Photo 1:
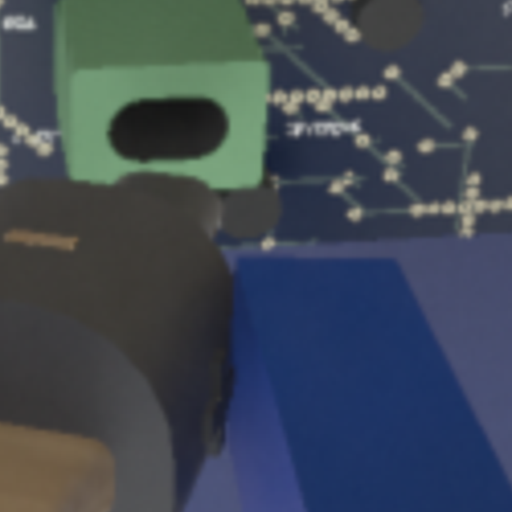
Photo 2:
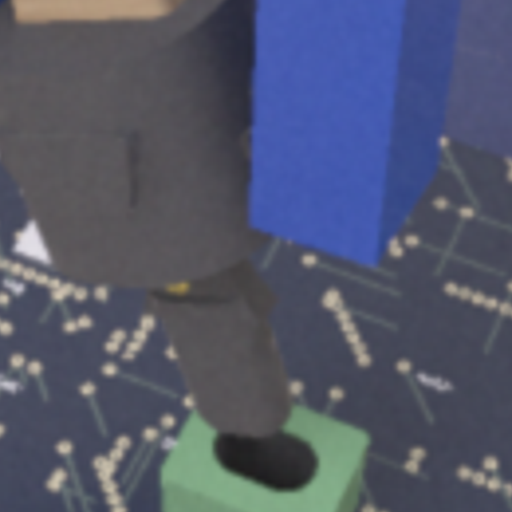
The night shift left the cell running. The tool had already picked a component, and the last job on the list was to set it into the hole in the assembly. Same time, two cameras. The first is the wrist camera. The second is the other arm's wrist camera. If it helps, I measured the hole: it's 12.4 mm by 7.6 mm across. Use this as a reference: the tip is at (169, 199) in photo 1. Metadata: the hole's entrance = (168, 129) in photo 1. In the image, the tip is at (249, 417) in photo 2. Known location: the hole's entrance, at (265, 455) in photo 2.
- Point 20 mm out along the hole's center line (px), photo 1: (203, 247)
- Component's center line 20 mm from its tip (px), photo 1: (110, 286)
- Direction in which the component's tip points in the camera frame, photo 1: [0.30, -0.29, 0.91]
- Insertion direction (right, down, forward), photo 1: [-0.10, -0.49, 0.87]
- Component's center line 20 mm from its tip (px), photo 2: (195, 265)
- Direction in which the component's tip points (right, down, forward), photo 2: [0.26, 0.73, 0.63]
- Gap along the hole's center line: 10 mm
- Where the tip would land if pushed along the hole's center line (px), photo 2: (247, 461)
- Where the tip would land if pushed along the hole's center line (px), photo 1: (153, 144)
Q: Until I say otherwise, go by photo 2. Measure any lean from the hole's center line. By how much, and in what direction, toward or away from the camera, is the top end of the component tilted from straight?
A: 20° away from the camera
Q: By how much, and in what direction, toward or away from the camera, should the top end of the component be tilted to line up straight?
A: 20° toward the camera
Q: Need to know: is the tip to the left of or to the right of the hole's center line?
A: Left
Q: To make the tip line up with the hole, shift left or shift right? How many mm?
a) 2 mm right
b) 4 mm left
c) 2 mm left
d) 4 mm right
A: a
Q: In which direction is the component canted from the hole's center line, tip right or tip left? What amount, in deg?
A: 17° right
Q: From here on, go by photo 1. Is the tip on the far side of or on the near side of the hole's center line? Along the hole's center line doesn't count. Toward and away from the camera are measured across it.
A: Far side
